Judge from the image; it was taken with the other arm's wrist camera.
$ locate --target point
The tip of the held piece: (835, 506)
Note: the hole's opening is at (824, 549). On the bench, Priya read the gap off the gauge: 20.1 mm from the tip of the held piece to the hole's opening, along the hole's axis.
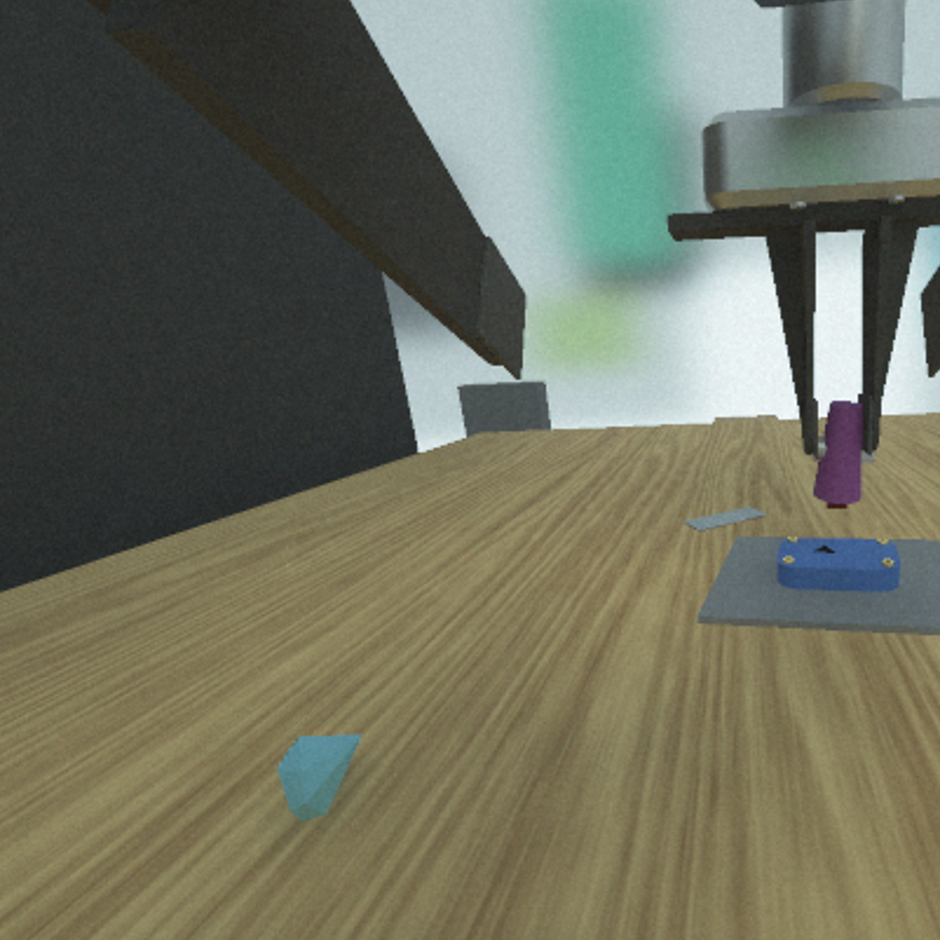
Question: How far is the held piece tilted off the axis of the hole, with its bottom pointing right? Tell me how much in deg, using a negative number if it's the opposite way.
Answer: -5

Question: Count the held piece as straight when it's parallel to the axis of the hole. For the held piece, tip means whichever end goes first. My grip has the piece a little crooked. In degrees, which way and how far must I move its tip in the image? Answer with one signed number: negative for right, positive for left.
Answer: -5°

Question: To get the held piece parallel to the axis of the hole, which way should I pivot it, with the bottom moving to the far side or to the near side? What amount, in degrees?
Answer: 4 deg to the near side

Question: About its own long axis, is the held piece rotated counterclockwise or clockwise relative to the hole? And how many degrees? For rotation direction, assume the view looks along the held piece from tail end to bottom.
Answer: Unclear from this view: probably between 7 deg clockwise and 44 deg counterclockwise. A closer look or another angle would help.

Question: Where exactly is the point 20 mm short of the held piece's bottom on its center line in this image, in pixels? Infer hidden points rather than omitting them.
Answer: (840, 462)

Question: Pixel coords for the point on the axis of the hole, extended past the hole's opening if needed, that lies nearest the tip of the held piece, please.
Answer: (824, 506)

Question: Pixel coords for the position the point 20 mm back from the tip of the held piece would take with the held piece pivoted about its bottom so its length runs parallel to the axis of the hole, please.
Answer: (835, 461)
